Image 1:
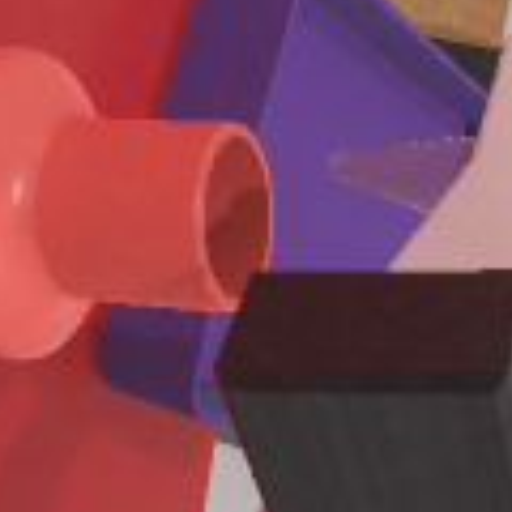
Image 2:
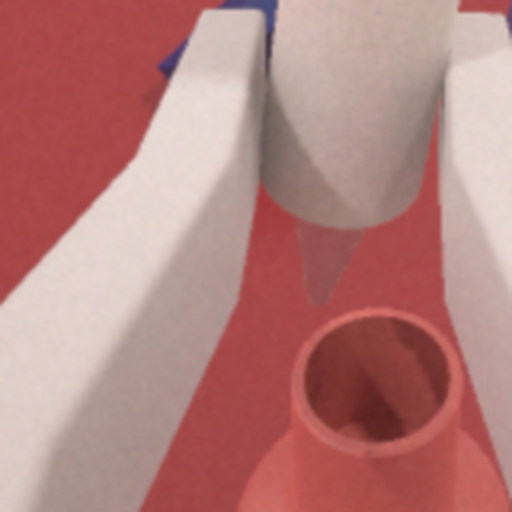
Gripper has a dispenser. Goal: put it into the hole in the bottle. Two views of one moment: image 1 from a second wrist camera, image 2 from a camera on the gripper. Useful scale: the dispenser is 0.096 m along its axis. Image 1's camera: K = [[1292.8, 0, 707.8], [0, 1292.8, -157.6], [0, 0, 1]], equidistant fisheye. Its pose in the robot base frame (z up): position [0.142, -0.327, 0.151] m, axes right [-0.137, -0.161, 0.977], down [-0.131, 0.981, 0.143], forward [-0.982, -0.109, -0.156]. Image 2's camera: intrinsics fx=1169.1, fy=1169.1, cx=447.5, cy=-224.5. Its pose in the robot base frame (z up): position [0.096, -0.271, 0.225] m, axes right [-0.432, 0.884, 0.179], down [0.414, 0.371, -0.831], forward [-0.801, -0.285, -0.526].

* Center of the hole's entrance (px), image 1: (238, 217)
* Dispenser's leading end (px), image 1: (331, 164)
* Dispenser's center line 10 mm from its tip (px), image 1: (423, 176)
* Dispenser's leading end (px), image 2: (317, 298)
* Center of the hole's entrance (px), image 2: (377, 375)
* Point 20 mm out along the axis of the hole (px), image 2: (379, 252)
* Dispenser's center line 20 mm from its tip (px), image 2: (340, 168)
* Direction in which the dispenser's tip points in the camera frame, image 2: [-0.17, 0.91, 0.38]
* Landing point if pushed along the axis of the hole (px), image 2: (318, 373)
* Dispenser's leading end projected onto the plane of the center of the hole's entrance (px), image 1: (224, 161)
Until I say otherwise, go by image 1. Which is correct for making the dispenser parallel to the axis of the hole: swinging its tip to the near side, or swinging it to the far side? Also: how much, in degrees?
4° to the far side
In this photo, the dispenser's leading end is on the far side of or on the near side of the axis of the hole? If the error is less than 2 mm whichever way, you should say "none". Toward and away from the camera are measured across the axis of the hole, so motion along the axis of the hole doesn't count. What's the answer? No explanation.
Near side
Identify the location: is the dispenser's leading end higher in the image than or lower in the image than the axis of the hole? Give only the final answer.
Higher
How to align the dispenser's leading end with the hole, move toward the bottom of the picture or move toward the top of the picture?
Down
